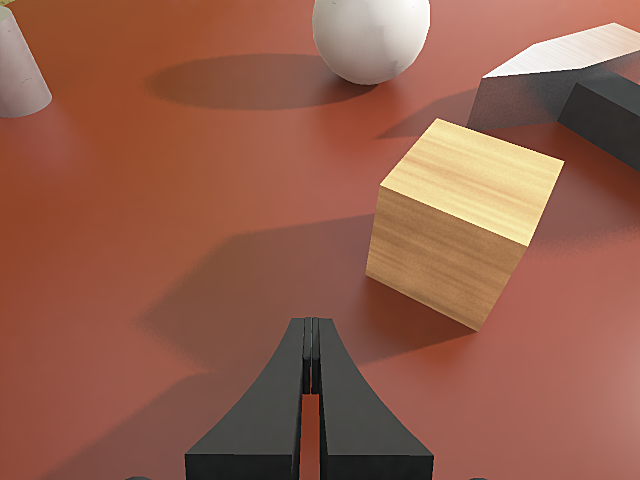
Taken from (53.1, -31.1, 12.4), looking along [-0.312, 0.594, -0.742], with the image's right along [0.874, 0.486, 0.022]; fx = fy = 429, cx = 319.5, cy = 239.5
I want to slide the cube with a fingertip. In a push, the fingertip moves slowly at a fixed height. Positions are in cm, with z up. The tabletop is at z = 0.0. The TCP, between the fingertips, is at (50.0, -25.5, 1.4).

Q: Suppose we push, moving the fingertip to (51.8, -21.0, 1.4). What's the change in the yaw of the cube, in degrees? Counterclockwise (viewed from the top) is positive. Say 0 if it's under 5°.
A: 0
